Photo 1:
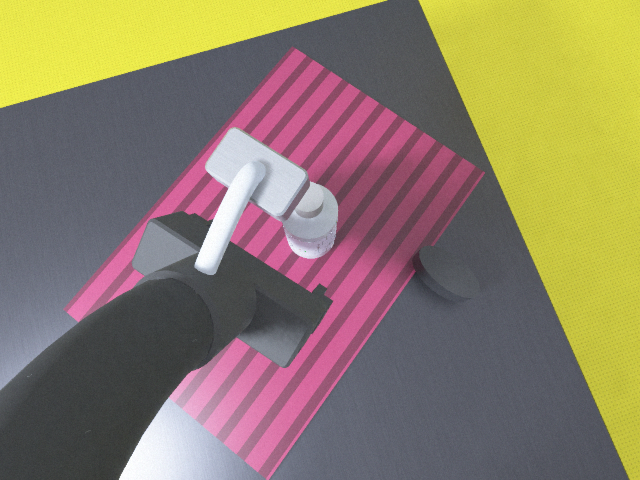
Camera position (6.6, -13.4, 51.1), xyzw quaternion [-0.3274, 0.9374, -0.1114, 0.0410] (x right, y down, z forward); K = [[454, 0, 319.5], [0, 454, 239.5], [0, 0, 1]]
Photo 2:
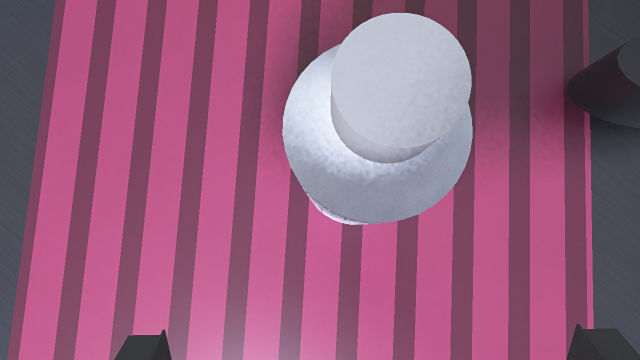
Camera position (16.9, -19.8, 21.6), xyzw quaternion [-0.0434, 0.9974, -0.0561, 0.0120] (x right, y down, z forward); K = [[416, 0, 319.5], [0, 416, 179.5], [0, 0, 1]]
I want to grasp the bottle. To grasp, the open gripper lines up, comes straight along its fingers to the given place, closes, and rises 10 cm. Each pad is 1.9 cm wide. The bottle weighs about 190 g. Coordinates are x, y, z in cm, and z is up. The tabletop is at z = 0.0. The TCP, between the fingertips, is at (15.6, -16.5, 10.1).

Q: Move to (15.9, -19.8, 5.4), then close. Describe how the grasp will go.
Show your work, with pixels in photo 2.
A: Open fingertips: (218, 232) and (490, 227)
Their height above the table: 5.4 cm
Way in: clear.
The fingers overlap it by 1.2 cm from their tips.
They meet a corner or a slope.
That's too steep for friction to hold.
Answer: It slips out as the fingers close.
